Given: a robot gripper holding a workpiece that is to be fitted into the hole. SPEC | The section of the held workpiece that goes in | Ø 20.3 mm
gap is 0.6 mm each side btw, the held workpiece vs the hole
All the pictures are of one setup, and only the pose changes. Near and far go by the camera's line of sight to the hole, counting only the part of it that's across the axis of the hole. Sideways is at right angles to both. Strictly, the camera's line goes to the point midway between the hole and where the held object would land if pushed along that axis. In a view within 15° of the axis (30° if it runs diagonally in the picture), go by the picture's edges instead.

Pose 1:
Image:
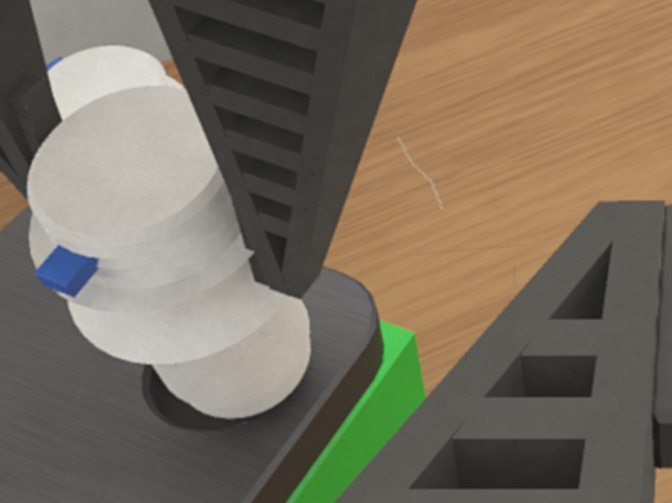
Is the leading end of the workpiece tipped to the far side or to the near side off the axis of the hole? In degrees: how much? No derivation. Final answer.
far side, 4.5°
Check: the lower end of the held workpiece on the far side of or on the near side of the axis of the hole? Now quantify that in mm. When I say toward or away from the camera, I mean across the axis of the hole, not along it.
near side, 2 mm
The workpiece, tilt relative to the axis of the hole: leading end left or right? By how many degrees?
right, 7.1°
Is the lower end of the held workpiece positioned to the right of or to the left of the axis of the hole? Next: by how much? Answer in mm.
right, 4 mm
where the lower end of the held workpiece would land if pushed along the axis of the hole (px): (248,371)

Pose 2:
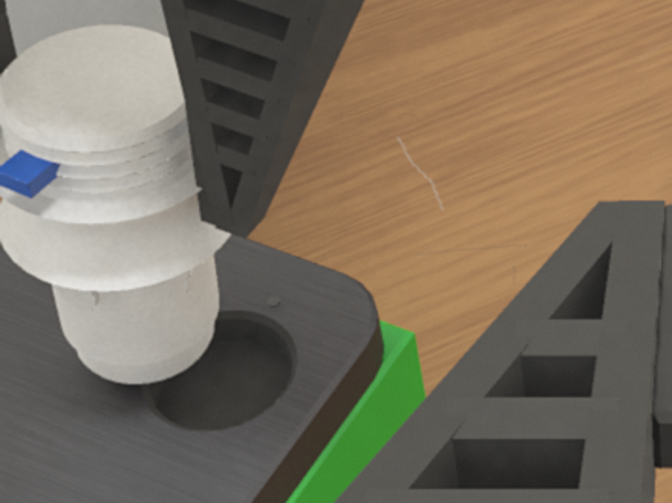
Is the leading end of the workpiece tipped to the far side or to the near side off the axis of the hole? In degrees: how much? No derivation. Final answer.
near side, 0.5°
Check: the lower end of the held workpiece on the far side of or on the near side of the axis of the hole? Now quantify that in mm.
far side, 10 mm
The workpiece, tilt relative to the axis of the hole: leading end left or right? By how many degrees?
left, 6.2°
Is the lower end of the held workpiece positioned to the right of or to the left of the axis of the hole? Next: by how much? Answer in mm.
left, 9 mm
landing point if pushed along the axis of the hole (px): (149,344)

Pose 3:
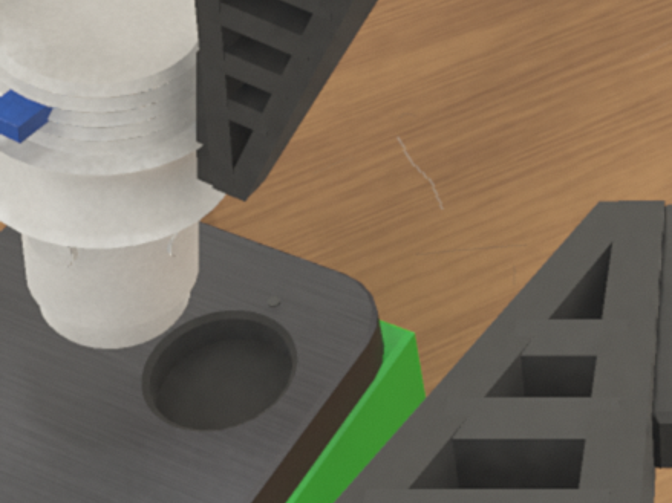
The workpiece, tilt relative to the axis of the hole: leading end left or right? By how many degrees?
left, 10.7°
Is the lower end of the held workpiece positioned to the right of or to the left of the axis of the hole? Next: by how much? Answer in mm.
left, 10 mm
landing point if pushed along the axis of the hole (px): (145,375)

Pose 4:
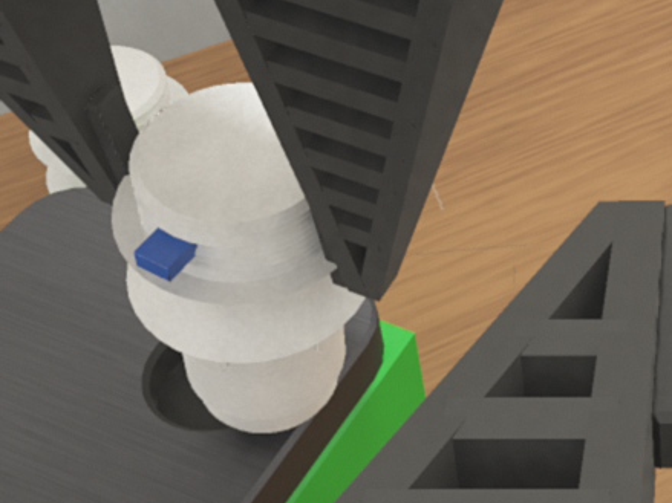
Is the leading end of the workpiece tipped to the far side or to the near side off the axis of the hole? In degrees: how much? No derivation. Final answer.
far side, 4.4°
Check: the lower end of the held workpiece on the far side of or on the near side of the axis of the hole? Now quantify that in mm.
near side, 7 mm
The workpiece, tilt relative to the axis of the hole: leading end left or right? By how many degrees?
left, 4.1°
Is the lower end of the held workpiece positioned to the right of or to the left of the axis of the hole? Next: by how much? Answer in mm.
right, 7 mm
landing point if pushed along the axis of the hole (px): (273,390)

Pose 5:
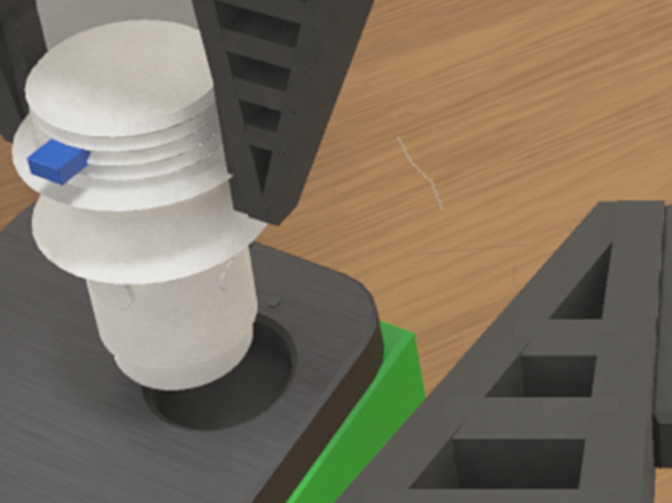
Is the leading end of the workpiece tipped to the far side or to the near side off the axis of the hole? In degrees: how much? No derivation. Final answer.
near side, 5.3°
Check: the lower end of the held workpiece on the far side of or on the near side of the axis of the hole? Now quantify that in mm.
far side, 4 mm
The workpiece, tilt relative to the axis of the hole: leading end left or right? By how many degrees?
left, 5.0°
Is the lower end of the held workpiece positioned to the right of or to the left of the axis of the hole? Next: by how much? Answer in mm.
left, 4 mm
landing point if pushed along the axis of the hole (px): (190,358)

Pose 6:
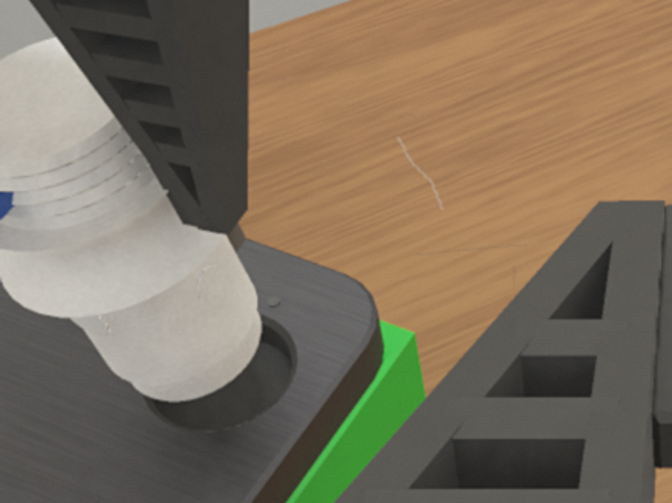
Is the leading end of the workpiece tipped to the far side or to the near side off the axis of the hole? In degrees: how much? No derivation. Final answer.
near side, 4.6°
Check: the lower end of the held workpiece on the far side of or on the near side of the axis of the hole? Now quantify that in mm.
near side, 2 mm
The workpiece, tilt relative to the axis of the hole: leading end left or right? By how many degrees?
right, 8.5°
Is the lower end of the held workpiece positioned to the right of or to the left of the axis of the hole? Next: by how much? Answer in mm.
left, 2 mm
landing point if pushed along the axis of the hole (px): (208,384)

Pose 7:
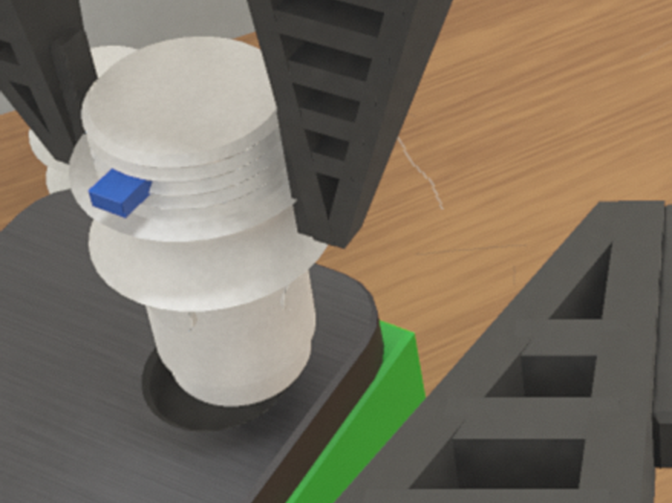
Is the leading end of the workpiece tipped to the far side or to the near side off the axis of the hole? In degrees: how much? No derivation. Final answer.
near side, 2.4°
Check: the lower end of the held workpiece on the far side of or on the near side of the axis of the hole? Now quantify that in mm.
near side, 4 mm
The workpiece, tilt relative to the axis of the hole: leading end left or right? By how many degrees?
left, 3.2°
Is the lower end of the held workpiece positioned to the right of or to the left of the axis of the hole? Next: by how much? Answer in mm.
right, 4 mm
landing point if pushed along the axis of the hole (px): (249,378)

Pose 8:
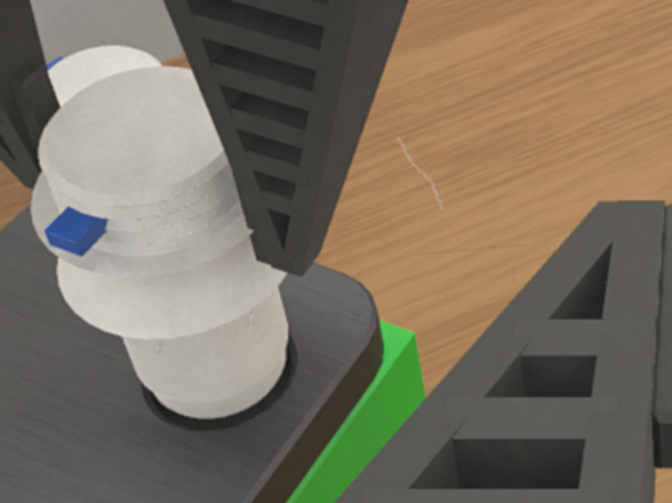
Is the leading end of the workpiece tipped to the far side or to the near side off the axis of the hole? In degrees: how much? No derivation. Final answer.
0.0°
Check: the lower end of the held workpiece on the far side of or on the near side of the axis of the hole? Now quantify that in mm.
0 mm
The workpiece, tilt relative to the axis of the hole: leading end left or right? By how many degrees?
0.0°
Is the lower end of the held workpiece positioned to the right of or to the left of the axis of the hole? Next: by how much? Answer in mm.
0 mm
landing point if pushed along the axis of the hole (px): (220,368)
